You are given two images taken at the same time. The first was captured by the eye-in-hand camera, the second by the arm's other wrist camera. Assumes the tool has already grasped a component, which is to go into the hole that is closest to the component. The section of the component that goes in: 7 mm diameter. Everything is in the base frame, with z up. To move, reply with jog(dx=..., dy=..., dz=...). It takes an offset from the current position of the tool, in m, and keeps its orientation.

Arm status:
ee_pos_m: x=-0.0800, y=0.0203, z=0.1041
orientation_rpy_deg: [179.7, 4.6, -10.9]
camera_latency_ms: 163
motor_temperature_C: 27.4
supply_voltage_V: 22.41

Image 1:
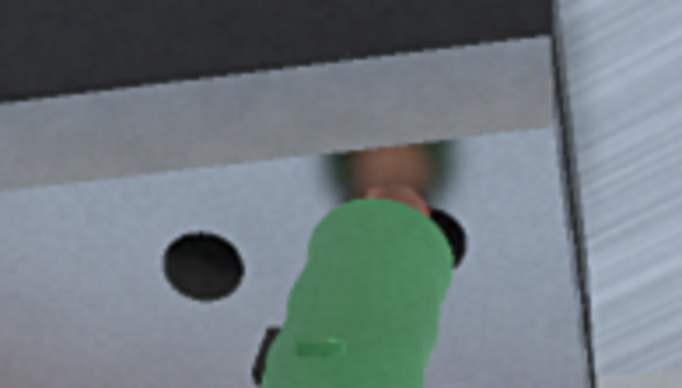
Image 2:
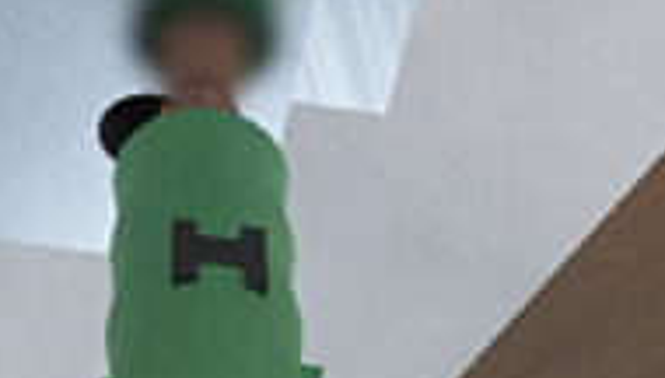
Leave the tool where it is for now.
jog(dx=0.0000, dy=0.0000, dz=0.0000)

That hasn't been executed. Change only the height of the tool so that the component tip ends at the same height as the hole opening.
jog(dx=0.0000, dy=0.0000, dz=-0.0005)
